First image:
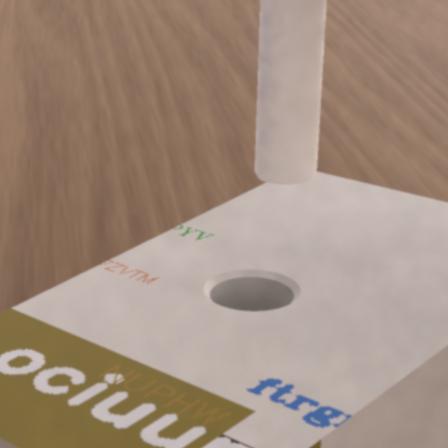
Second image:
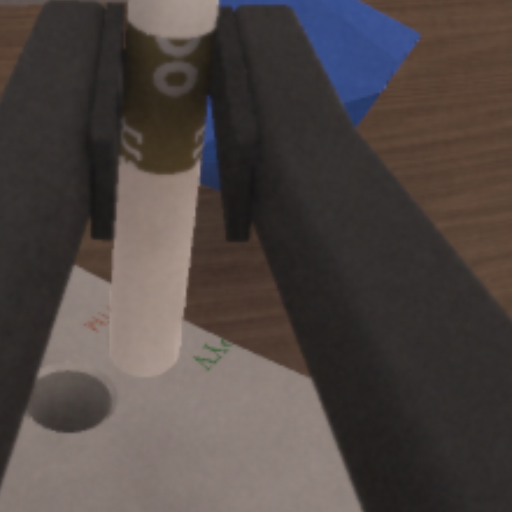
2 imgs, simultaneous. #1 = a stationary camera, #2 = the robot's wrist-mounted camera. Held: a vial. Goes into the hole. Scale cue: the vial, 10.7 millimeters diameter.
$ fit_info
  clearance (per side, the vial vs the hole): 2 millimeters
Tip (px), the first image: (285, 175)
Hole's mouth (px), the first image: (251, 289)
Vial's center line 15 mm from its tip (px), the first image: (288, 93)
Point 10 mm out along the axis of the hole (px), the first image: (253, 238)
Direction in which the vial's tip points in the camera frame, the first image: [0.07, 0.91, 0.42]
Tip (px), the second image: (143, 354)
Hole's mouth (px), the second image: (68, 396)
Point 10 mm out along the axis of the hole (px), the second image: (66, 357)
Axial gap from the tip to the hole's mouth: 17 mm
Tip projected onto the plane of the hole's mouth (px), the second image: (141, 422)
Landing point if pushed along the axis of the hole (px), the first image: (281, 260)
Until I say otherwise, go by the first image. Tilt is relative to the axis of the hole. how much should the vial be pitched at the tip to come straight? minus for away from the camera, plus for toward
-2°
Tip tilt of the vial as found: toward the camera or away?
As found, the tip is tilted 2° toward the camera.
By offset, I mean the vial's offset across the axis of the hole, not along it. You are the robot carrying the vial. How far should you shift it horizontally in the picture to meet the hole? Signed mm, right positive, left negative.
-5 mm
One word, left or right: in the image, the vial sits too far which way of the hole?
right
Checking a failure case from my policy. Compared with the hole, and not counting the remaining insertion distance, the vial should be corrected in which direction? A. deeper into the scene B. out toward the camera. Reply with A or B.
B
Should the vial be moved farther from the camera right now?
No
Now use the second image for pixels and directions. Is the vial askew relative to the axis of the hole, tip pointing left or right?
Left
